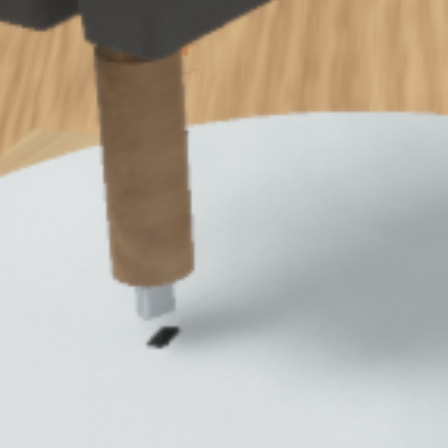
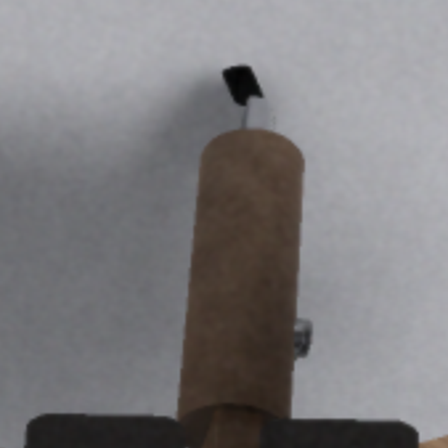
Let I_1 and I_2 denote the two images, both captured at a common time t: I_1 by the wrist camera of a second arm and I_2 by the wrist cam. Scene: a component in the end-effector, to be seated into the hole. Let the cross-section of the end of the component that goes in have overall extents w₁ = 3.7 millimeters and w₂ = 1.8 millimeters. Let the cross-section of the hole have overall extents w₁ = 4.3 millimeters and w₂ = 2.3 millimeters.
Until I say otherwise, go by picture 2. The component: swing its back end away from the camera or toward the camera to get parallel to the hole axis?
Toward
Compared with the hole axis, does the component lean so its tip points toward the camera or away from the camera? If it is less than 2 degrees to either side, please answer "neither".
Toward
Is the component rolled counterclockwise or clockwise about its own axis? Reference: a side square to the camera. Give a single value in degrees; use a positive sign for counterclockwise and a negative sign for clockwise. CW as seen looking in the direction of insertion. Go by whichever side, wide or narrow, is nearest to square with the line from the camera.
-8
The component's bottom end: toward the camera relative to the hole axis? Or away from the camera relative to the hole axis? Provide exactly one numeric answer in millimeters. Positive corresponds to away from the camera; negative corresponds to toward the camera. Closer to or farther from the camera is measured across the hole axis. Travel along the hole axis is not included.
1
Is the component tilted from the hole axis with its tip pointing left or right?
Right
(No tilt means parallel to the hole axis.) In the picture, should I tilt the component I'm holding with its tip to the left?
Yes
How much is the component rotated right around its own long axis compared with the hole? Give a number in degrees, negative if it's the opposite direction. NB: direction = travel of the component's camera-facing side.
28
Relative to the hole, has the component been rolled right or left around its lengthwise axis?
Right
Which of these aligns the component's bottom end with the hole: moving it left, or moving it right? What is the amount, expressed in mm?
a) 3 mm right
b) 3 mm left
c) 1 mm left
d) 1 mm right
c
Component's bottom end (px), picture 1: (156,312)
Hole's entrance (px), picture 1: (163,337)
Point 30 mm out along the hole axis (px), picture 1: (114,49)
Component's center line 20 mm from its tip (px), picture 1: (142,120)
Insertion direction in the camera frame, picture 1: [0.11, 0.80, 0.59]
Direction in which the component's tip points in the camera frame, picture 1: [0.03, 0.82, 0.58]
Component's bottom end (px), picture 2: (255,112)
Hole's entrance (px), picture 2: (243,85)
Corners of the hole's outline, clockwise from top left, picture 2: (219,69), (249,62), (266,101), (237,107)
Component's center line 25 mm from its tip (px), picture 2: (234,405)
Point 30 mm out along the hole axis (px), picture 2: (238,422)
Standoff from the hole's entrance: 2 mm
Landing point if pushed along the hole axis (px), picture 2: (256,90)
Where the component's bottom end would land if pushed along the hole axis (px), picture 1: (159,332)
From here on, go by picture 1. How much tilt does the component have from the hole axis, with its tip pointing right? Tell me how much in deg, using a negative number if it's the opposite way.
-5
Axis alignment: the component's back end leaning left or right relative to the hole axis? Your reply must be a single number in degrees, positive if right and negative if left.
5
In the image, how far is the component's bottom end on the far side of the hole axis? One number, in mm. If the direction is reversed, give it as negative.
1
